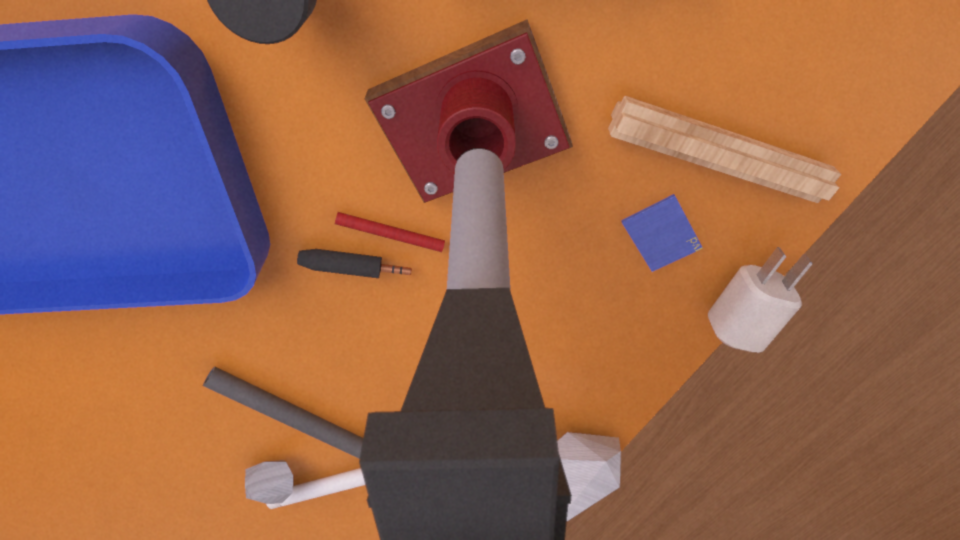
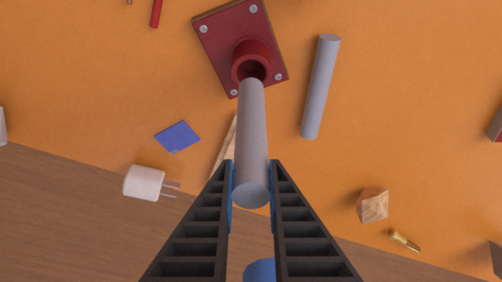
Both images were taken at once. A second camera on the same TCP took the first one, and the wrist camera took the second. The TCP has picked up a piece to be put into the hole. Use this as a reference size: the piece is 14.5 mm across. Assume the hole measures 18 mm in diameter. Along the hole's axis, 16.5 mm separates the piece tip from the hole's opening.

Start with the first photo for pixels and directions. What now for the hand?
It's lined up and straight, so push it straight in.
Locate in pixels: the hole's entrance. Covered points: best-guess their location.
[476, 145]
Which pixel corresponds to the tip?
[479, 171]
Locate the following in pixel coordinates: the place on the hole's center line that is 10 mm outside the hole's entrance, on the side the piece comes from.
[476, 160]
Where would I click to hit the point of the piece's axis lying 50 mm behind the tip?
[478, 275]
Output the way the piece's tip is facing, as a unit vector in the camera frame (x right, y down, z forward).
[0.00, -0.62, 0.79]
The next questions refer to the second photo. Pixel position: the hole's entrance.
[251, 74]
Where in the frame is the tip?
[251, 89]
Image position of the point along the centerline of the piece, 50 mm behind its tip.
[251, 143]
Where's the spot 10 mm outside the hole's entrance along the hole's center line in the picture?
[251, 82]
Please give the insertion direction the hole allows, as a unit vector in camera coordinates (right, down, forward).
[0.00, -0.62, 0.79]
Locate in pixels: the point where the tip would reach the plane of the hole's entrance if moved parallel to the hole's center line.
[251, 75]
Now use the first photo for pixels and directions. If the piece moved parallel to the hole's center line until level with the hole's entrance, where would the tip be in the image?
[479, 145]
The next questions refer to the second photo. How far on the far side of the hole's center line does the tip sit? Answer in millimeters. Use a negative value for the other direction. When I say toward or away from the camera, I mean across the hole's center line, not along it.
0.9
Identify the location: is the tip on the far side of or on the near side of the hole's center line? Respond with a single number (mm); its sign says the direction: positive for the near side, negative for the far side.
-0.9
